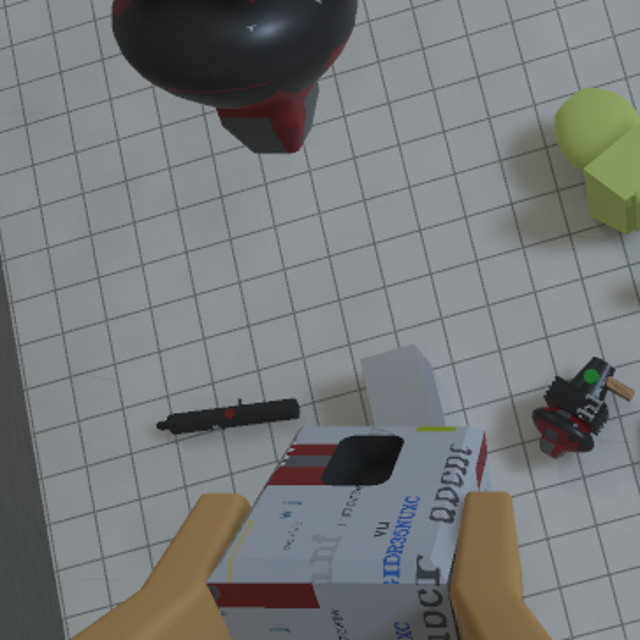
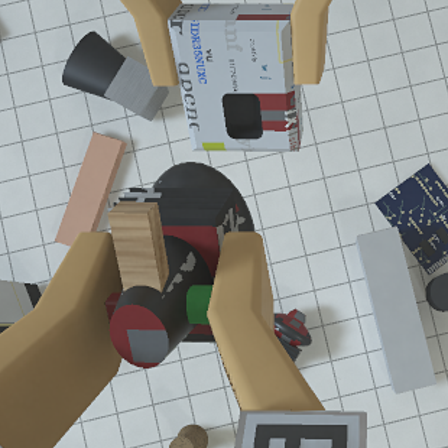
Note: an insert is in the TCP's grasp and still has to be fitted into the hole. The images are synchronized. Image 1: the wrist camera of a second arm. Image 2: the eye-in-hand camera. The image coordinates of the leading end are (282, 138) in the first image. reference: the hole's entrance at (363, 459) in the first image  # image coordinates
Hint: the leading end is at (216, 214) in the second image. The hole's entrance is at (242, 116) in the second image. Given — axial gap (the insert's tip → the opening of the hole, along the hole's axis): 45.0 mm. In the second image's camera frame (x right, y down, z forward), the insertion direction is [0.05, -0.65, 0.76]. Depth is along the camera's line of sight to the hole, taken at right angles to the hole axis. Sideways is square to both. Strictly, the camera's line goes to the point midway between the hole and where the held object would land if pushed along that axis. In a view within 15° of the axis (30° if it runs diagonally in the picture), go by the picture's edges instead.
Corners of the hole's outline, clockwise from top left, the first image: (342, 435), (407, 435), (387, 485), (316, 485)
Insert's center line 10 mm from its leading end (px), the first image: (253, 45)
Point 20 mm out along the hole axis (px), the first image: (334, 340)
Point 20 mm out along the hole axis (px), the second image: (229, 151)
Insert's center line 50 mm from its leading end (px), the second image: (140, 335)
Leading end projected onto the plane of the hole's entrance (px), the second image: (248, 125)
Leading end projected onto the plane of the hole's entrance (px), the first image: (360, 450)
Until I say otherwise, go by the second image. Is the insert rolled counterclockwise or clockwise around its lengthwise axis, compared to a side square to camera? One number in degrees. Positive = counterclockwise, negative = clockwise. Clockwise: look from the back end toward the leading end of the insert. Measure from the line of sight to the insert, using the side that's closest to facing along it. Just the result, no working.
35
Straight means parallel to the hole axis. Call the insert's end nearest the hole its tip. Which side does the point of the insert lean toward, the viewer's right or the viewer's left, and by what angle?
The viewer's right, 6°
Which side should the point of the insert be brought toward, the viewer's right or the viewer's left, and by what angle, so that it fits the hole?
The viewer's left, 6°
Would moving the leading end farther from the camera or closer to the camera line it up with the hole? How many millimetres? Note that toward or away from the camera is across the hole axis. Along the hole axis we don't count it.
Closer, 1.9 mm
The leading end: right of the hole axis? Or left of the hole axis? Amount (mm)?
Right, 2.3 mm
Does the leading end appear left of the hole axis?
No
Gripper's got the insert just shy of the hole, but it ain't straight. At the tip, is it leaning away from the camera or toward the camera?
Away
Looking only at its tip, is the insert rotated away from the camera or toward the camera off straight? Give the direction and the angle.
Away from the camera, 10°
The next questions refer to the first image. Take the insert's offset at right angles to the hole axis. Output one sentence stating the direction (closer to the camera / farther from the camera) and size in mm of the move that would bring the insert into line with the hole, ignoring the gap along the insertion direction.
Move it 2.9 mm closer to the camera.
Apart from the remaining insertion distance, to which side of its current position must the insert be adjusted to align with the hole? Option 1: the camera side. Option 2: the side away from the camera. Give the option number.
1
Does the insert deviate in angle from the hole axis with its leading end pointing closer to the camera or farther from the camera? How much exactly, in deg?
Farther, 11°
